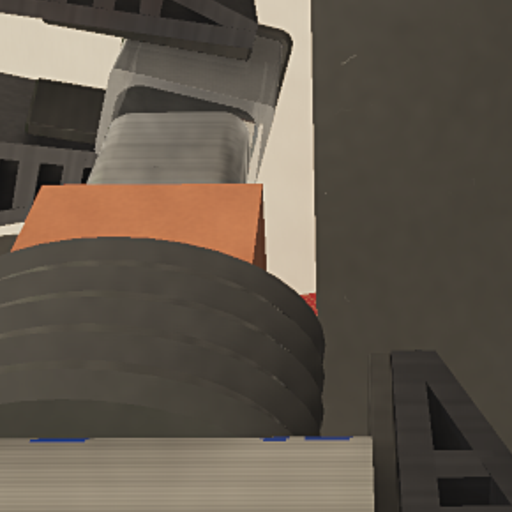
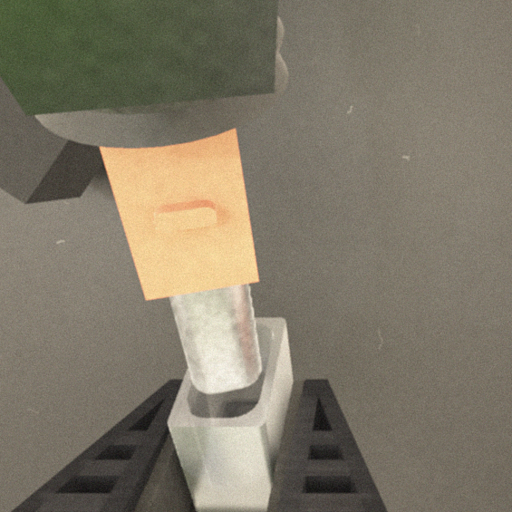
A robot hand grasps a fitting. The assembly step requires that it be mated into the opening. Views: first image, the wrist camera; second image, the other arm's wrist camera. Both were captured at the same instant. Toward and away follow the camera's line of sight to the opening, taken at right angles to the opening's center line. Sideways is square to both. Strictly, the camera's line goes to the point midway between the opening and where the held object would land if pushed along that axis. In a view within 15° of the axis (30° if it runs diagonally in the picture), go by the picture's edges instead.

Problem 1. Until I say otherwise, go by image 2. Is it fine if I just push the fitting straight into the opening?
Not yet. Twist the fitting 16° clockwise, as seen from its back end. Then push it straight in.
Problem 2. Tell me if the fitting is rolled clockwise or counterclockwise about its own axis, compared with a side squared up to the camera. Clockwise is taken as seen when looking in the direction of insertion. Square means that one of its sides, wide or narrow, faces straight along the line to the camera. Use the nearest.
Clockwise
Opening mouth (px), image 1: (184, 131)
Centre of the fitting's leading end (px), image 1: (180, 143)
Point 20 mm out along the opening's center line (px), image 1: (163, 207)
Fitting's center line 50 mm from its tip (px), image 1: (112, 393)
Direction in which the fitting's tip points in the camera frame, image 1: [0.01, -0.45, 0.89]
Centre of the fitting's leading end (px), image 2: (225, 347)
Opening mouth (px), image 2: (232, 366)
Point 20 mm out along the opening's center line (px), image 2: (211, 266)
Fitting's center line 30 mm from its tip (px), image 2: (189, 176)
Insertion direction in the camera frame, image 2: [0.00, 0.83, 0.56]
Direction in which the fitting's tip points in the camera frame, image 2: [0.00, 0.83, 0.56]
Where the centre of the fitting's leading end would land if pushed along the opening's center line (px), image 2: (229, 366)
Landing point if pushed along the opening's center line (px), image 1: (184, 128)
